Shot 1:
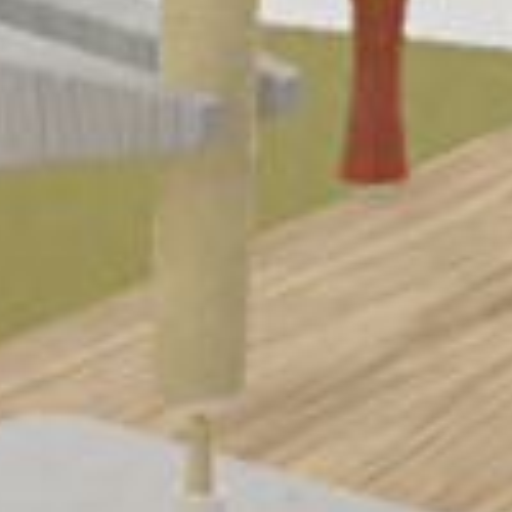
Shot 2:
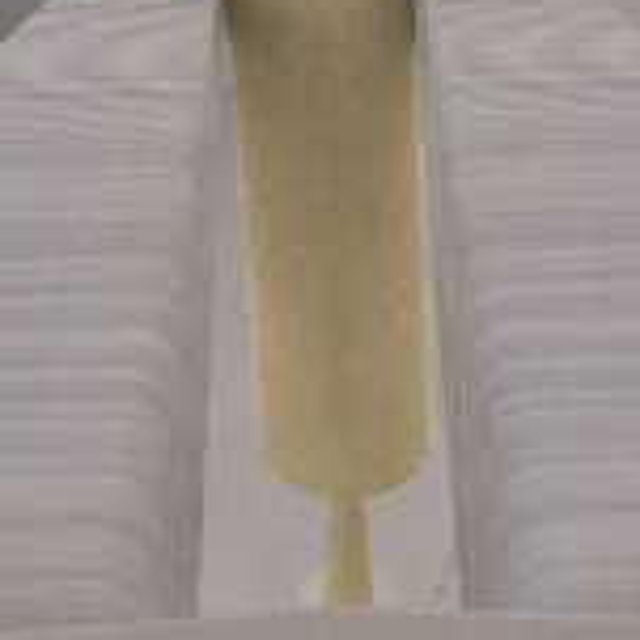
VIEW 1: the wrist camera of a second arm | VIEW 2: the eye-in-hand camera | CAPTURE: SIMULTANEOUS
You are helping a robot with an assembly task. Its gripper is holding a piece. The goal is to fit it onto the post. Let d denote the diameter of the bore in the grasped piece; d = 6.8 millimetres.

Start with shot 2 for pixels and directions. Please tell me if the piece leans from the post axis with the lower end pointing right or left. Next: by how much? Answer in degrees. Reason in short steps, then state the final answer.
Lower end at [346, 438]
20 mm back along its center line: [326, 108]
If it were straight, that would be at [342, 108]
The difference has a component of 15.3 px left
At about 19.99 px/mm, that's 15.3 / 19.99 = 0.8 mm
Its top leans asin(0.8 / 20) = 2° that way, so its lower end points right
=> right, 2 degrees
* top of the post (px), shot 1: [199, 418]
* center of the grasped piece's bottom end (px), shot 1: [199, 388]
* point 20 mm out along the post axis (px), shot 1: [199, 215]
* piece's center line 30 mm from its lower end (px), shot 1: [207, 71]
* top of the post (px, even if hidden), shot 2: [346, 485]
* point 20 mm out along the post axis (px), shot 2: [342, 161]
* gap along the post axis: 3.1 mm
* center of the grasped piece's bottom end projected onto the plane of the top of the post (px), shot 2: [347, 485]
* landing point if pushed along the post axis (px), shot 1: [199, 418]

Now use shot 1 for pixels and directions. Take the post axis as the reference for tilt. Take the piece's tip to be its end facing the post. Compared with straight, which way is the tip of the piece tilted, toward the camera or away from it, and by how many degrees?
Toward the camera, 2°
